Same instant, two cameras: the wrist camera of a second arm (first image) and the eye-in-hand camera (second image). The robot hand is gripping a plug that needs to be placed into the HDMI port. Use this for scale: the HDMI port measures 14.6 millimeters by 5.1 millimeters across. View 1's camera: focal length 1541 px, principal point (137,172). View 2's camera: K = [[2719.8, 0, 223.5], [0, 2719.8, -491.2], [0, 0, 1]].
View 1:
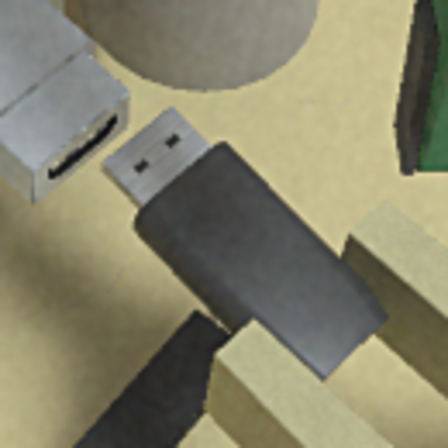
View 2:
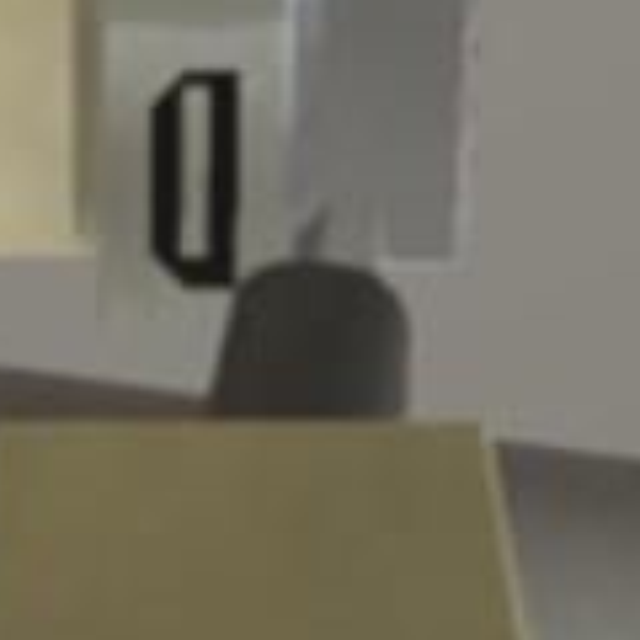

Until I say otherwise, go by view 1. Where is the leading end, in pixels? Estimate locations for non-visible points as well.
(134,139)
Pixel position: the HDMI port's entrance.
(82,149)
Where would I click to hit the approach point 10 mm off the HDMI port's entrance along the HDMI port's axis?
(129,191)
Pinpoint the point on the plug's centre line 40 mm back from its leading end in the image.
(328,339)
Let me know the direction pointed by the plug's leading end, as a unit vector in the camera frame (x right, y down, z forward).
[-0.68, -0.71, 0.19]
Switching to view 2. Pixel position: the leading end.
(337,310)
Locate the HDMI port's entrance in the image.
(194,180)
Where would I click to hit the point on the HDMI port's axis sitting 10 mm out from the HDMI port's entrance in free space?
(192,285)
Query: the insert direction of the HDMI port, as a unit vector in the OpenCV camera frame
[0.00, -0.33, 0.95]
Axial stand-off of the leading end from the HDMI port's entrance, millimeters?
7 mm
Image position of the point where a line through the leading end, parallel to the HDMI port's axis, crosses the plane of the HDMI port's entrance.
(332,234)
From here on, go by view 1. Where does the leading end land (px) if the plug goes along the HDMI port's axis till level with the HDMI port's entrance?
(100,108)
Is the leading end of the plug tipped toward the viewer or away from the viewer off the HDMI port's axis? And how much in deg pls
toward, 7.7 degrees
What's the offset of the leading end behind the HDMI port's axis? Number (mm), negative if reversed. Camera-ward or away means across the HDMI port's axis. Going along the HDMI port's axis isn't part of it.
-6
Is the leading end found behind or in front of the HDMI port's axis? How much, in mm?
in front, 6 mm
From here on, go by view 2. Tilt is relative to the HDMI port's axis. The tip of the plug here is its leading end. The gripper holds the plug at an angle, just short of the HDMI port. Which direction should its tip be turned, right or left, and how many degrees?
Left, 8.6 degrees
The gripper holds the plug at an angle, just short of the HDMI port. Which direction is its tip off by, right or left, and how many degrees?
Right, 8.6 degrees
